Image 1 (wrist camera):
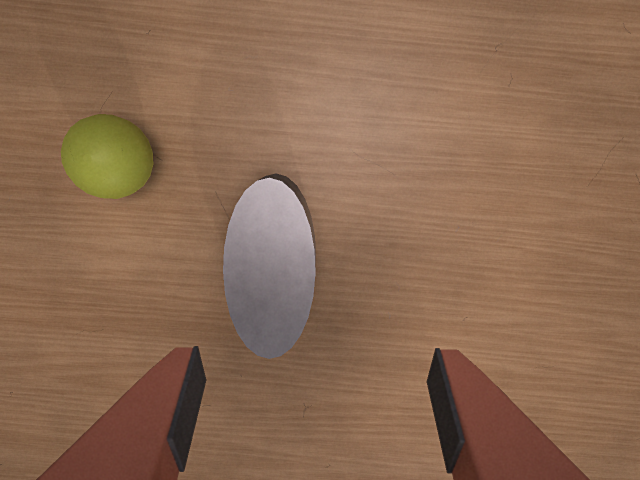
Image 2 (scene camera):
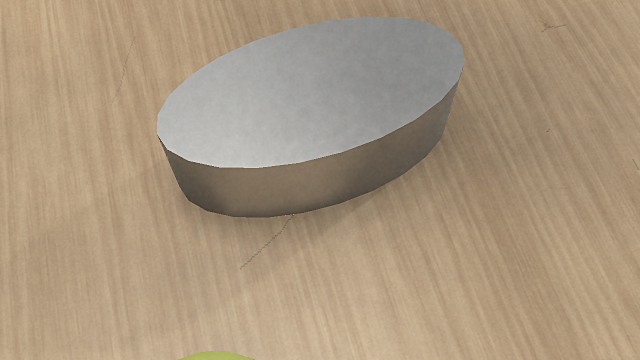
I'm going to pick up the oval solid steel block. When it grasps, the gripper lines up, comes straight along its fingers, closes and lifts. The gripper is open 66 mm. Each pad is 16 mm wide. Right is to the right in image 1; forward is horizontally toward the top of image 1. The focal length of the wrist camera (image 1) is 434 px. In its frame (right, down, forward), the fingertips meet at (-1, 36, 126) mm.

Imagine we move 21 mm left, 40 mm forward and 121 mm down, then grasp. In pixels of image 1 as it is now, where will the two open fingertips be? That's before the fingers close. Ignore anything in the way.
(217, 185) and (338, 187)

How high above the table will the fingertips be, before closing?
24 mm

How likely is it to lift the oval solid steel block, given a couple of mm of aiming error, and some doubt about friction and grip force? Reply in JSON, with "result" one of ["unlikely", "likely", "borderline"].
{"result": "unlikely"}

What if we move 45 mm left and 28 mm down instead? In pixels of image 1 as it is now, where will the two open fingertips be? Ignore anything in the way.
(95, 324) and (282, 325)
